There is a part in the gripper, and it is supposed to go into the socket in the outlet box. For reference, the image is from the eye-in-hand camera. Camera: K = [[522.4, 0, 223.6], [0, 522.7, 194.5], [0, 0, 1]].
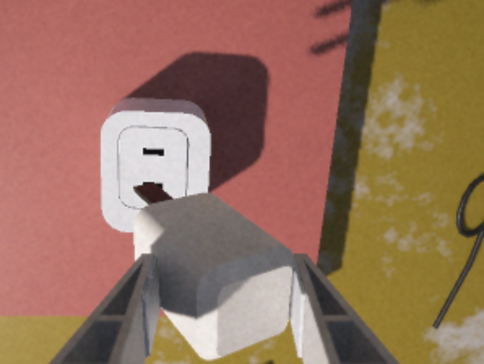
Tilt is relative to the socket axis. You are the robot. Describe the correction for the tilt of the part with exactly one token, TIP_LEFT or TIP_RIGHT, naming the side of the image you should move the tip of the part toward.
TIP_RIGHT
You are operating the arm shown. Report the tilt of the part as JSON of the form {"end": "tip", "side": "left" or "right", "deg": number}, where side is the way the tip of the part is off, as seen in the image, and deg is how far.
{"end": "tip", "side": "left", "deg": 26.5}
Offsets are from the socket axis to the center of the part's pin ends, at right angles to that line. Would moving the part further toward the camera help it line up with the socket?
No
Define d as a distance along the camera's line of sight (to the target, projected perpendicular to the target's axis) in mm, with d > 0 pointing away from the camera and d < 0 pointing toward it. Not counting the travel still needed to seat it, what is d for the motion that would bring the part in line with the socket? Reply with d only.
1
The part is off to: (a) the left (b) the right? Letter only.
a
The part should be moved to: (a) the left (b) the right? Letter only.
b
